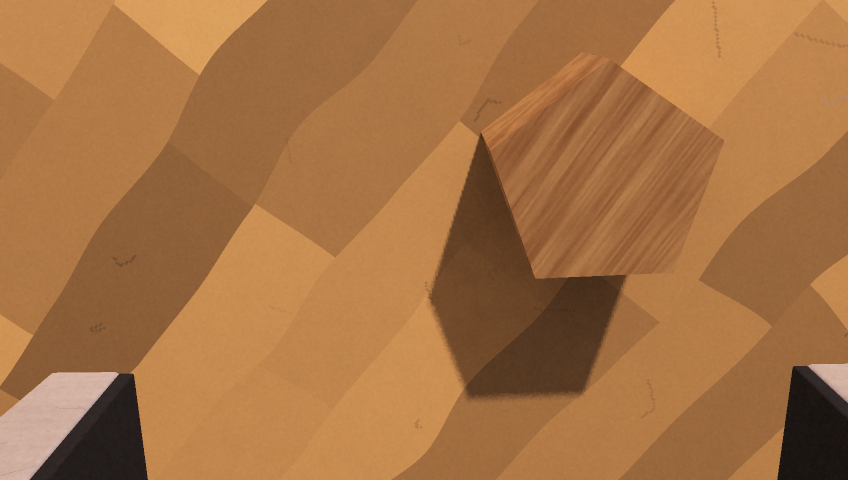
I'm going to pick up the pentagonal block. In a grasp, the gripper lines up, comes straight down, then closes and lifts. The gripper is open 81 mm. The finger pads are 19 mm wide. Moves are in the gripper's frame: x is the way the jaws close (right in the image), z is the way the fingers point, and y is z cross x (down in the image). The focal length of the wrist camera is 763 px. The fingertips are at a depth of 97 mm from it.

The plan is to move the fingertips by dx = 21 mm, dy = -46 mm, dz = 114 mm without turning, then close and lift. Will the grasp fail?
Yes.

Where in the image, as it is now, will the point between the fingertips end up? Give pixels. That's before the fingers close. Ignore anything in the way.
[525, 36]
